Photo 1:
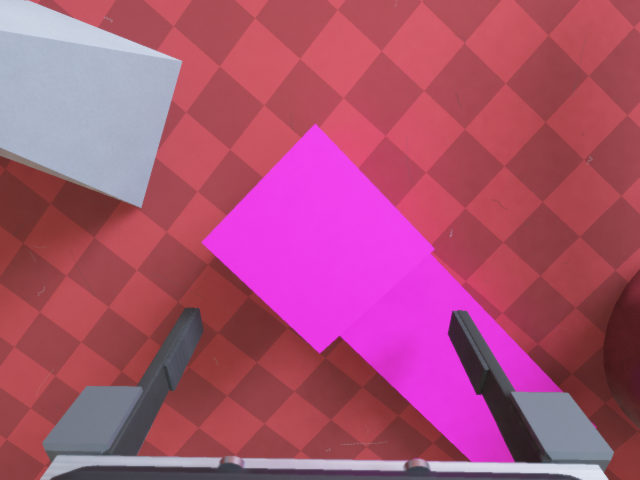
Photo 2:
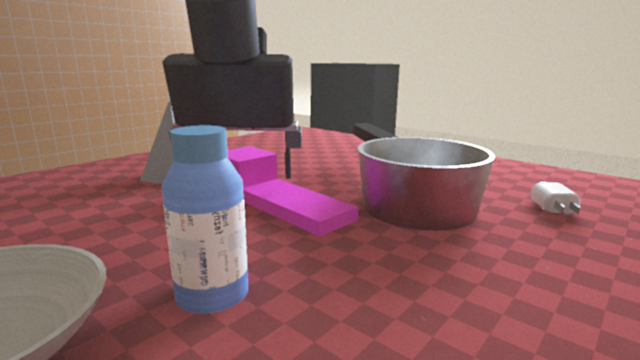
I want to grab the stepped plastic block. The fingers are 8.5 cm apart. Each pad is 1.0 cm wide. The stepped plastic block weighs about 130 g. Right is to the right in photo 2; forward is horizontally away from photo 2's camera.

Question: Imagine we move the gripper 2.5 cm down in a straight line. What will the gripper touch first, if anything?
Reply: The stepped plastic block
